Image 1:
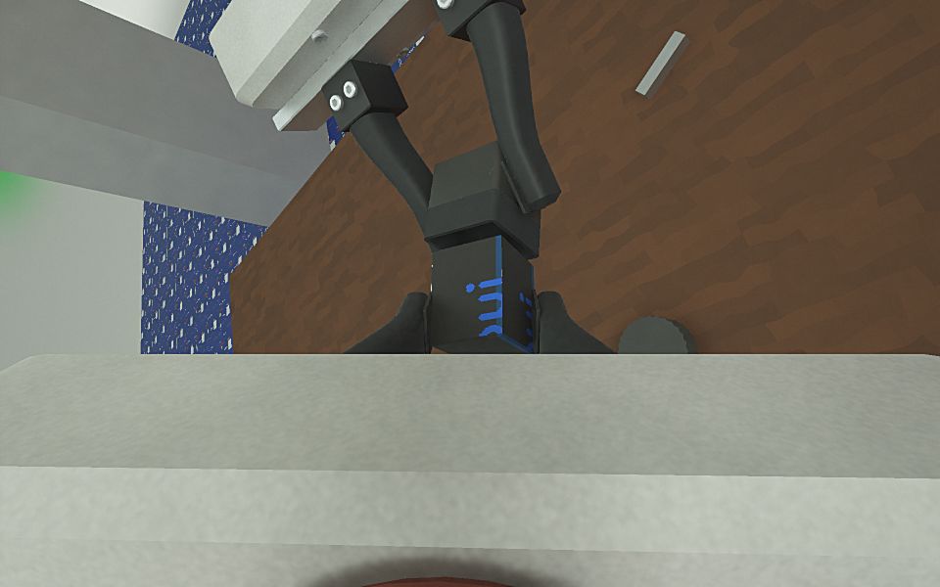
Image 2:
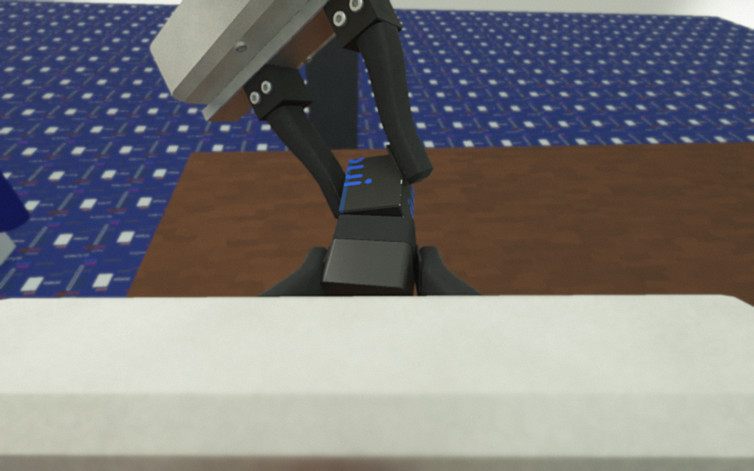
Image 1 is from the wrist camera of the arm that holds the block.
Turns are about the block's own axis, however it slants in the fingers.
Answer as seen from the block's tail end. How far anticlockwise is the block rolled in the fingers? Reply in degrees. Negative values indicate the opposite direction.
26

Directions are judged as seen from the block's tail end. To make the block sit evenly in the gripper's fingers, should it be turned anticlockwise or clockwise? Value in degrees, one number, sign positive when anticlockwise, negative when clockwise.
-26

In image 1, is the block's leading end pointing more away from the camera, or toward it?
away

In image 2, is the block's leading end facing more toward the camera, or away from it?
toward

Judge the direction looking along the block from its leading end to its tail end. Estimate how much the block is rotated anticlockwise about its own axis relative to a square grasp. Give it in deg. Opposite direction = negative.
-26
